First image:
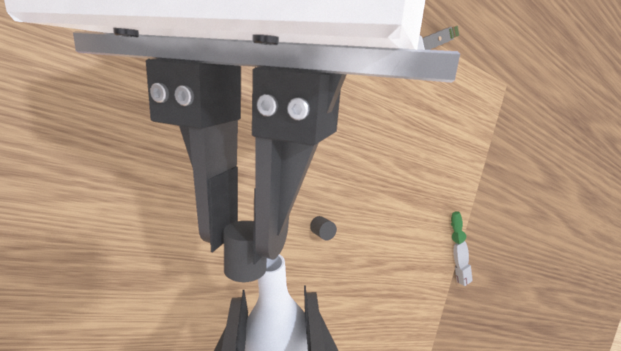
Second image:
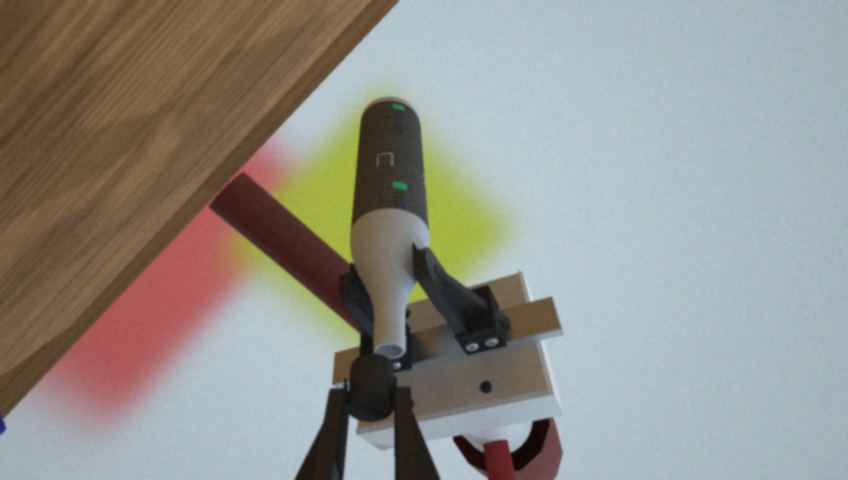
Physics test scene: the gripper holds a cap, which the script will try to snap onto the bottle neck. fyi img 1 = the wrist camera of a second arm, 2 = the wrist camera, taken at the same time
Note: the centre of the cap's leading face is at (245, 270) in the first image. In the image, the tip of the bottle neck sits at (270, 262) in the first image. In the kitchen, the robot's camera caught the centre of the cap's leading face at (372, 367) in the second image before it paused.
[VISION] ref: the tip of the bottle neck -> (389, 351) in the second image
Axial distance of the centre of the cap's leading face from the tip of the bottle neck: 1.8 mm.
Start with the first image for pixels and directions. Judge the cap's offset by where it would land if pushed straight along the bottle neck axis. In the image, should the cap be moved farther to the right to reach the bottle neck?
Yes

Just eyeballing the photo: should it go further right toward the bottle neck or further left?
It should go further right.

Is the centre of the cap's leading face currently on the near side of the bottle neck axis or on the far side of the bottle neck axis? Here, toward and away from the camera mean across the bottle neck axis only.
near side

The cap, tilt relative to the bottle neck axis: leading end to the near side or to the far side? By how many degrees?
near side, 11 degrees

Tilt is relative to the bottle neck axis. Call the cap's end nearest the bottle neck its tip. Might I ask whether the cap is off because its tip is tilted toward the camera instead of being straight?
Yes
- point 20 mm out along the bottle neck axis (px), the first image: (266, 218)
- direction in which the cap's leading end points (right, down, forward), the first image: [-0.08, 0.95, 0.31]
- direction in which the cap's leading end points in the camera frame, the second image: [-0.07, -0.54, 0.84]
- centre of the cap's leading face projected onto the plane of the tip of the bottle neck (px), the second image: (372, 362)
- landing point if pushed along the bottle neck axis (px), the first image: (245, 273)

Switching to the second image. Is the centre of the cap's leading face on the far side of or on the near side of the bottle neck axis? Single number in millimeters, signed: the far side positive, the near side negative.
+7.6

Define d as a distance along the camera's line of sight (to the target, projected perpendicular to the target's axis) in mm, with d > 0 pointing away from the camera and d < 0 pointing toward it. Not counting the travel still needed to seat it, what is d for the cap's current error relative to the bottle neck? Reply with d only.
7.6
